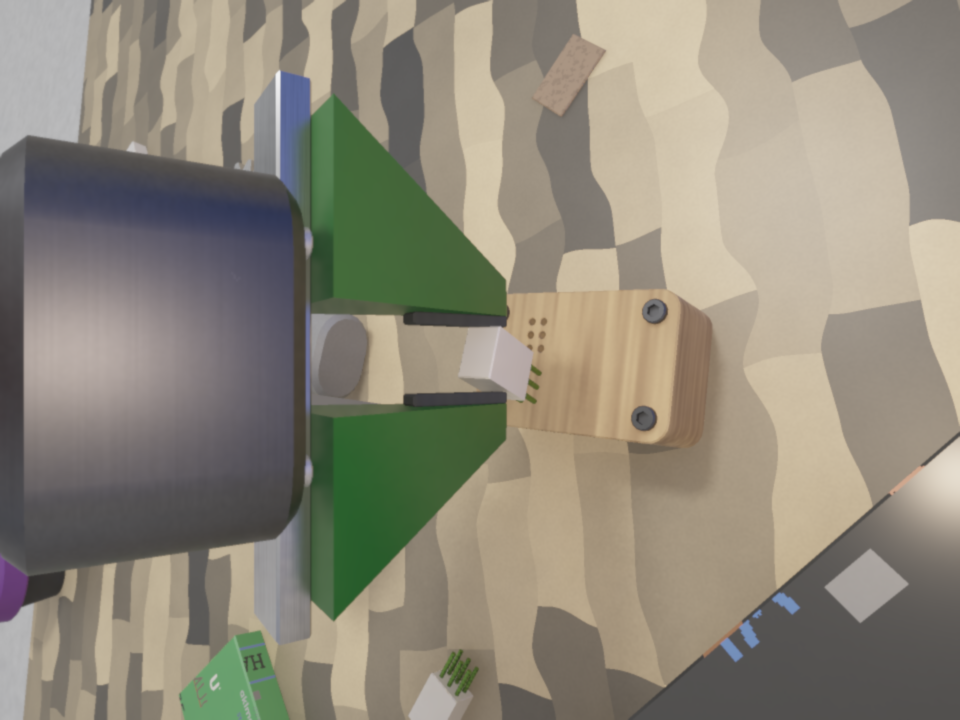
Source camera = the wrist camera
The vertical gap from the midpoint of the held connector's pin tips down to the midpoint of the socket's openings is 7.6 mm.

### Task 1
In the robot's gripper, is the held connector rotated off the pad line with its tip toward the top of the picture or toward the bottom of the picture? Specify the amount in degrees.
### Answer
Down, 19°
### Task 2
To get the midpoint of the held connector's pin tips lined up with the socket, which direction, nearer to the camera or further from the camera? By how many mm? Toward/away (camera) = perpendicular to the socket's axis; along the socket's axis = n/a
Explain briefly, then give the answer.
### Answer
Tip at (530, 386), socket at (536, 335)
Gap along the axis ≈ 7.6 mm
Pushed straight in, it lands at (546, 390)
Its miss has a component of 25.8 px nearer to the camera
Scale that way ≈ 3.31 px/mm
Offset = 25.8 / 3.31 = 7.8 mm
Answer: Further, 7.8 mm
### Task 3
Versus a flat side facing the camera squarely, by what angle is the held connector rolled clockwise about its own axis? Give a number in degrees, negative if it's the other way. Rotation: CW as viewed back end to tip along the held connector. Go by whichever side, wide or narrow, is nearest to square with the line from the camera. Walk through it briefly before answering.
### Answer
Across its tip, its midline runs from (527, 402) to (533, 371)
Square to the camera, that would run from (521, 400) to (539, 373)
So it's rolled about 27° anticlockwise
Answer: -27
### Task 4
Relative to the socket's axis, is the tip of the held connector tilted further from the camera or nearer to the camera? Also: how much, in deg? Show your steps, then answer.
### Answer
Tip at (530, 386)
20 mm back along its center line: (489, 359)
If it were straight, that would be at (480, 375)
The difference has a component of 3.5 px nearer to the camera
At about 3.66 px/mm, that's 3.5 / 3.66 = 1.0 mm
Its back end leans asin(1.0 / 20) = 3° that way, so its tip points further from the camera
Answer: Further, 3°
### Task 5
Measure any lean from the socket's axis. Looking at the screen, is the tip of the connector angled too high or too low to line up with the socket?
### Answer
Too low
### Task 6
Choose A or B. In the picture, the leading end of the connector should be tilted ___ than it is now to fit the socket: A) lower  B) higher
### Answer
B
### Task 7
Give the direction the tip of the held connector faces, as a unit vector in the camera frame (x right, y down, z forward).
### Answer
[0.50, 0.32, 0.80]
